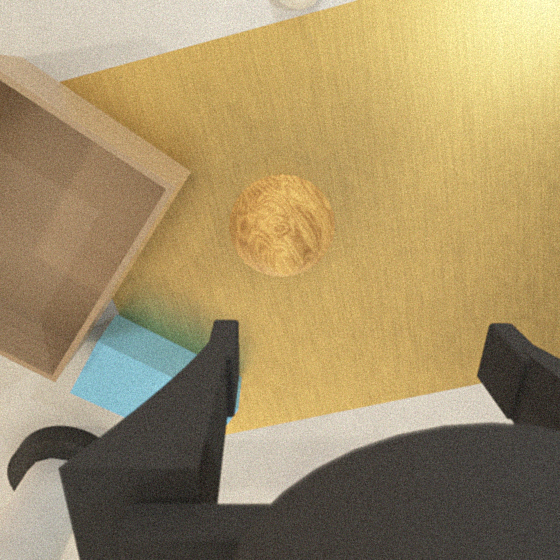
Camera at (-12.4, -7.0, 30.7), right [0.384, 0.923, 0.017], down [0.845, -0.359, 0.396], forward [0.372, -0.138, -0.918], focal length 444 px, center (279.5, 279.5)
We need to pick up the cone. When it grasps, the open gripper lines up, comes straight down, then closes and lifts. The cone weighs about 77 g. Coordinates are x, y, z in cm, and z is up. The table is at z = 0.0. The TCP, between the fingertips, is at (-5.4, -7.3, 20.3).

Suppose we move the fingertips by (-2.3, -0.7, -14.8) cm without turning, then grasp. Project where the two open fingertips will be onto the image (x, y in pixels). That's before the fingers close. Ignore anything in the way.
(228, 177) and (347, 180)

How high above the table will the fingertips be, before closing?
5.5 cm

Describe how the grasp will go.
The fingers miss it, and close on air.

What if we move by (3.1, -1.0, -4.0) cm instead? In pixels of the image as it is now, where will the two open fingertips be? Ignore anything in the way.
(257, 364) and (429, 366)

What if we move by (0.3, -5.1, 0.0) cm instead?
(85, 414) and (315, 415)
